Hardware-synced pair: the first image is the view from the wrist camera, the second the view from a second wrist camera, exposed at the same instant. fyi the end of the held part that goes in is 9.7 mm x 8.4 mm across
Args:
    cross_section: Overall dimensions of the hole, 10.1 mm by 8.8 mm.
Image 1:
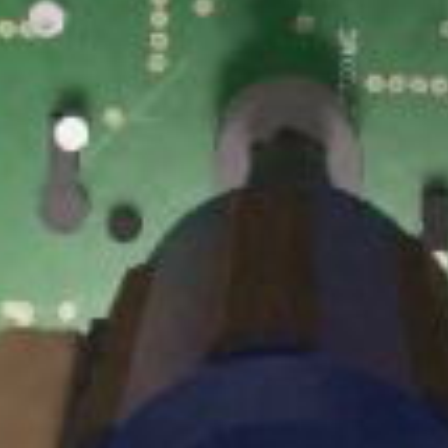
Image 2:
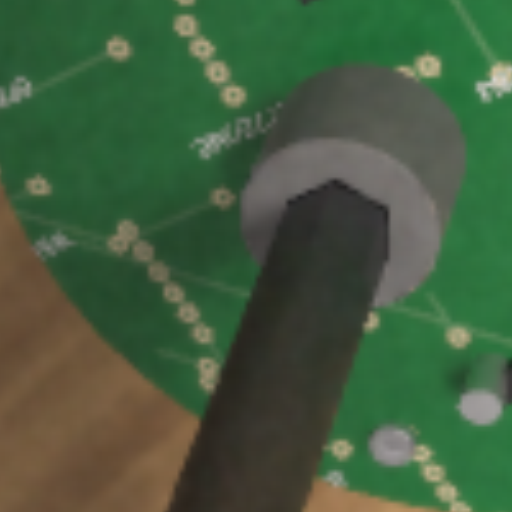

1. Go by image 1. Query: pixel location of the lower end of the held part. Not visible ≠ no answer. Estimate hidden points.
(289, 170)
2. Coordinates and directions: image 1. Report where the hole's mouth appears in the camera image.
(288, 169)
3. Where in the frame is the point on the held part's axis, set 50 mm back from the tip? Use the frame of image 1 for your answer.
(287, 291)
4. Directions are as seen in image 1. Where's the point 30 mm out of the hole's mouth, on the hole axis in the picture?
(289, 233)
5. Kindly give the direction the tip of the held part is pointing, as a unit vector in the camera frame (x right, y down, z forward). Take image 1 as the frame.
[0.02, -0.17, 0.98]
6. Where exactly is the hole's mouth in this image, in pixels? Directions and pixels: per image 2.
(338, 229)
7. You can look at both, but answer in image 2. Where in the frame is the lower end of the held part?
(337, 229)
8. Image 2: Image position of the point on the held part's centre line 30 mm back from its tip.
(258, 448)
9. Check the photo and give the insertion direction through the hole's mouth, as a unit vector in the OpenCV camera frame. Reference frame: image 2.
[0.29, -0.63, 0.72]
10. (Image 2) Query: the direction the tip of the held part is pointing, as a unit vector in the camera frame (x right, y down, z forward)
[0.28, -0.64, 0.72]
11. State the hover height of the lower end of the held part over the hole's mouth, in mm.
0.2 mm
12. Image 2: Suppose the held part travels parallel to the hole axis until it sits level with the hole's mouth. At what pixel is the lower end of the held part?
(338, 228)
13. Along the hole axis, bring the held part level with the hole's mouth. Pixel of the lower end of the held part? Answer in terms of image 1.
(289, 170)
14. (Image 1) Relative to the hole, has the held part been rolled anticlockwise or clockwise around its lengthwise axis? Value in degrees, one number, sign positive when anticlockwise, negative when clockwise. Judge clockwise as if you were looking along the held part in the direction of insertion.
1
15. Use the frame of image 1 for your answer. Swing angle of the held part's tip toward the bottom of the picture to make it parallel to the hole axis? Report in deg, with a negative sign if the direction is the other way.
0
